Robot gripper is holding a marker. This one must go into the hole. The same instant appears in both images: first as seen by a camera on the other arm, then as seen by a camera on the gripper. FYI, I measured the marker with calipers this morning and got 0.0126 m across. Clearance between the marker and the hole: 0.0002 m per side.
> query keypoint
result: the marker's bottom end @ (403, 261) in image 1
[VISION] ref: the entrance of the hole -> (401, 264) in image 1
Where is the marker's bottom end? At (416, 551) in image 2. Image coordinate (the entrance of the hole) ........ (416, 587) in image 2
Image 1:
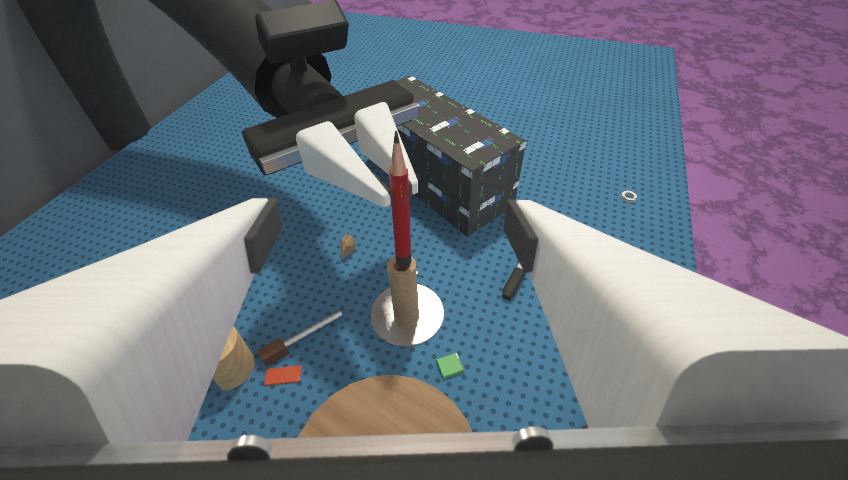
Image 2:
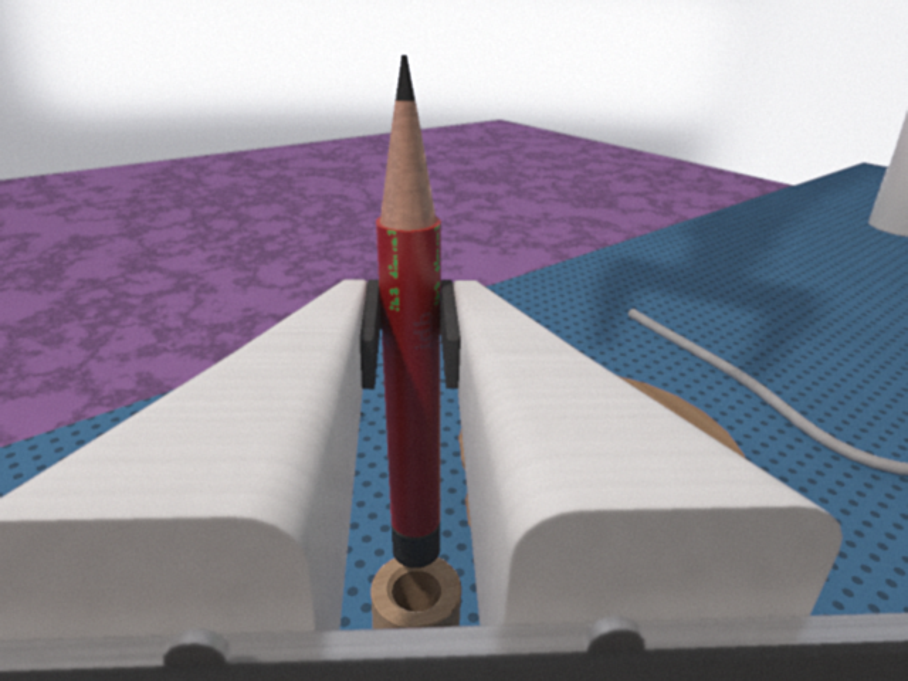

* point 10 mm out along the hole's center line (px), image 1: (400, 256)
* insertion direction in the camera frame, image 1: [0.02, 0.68, 0.73]
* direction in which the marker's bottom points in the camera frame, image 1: [0.00, 0.69, 0.73]
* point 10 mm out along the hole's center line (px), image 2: (416, 560)
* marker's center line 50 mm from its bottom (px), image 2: (412, 391)
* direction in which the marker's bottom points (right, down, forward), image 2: [-0.01, 0.88, 0.48]
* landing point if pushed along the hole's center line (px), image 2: (416, 573)
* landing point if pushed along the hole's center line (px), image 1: (404, 267)

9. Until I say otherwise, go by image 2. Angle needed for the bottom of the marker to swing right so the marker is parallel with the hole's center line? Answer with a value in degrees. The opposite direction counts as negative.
-1

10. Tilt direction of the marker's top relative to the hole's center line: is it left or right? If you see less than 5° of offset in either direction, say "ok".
ok

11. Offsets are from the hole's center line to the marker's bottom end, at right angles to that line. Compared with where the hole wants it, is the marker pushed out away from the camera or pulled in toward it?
Pushed out

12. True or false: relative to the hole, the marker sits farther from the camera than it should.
True
